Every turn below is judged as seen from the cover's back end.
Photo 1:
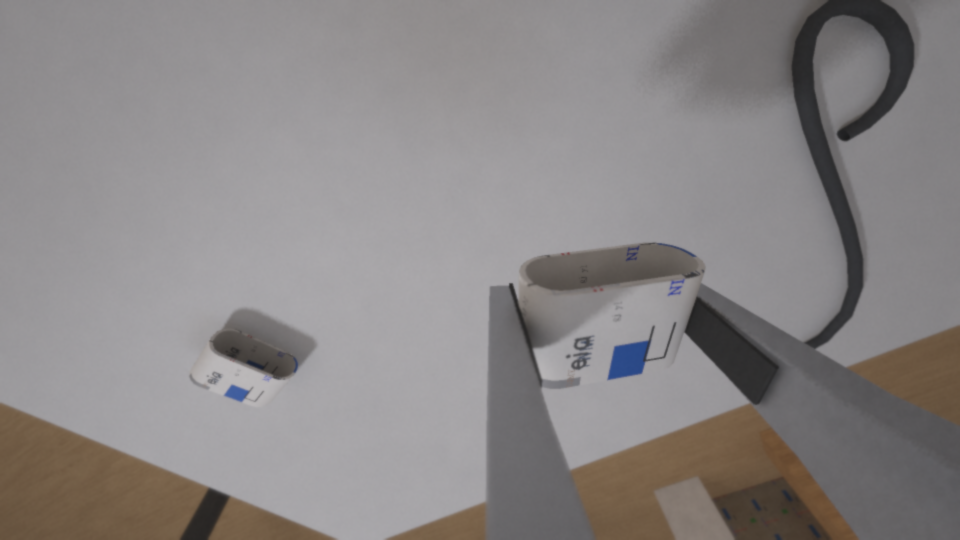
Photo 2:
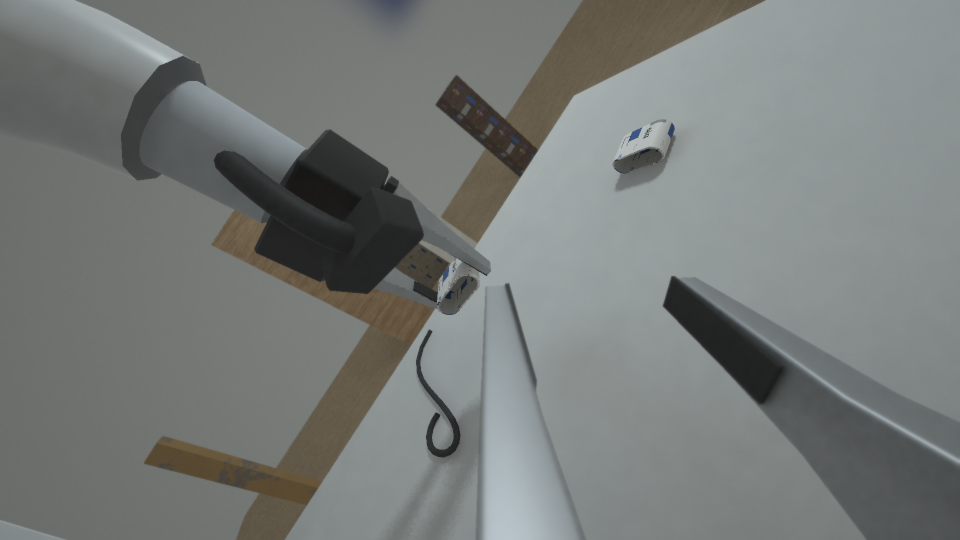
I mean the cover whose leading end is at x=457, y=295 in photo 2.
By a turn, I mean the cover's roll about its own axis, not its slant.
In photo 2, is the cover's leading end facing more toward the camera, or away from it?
toward
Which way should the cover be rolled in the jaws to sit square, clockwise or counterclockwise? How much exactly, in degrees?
7° counterclockwise
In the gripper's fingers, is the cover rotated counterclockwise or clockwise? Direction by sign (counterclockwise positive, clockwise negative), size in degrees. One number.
-7
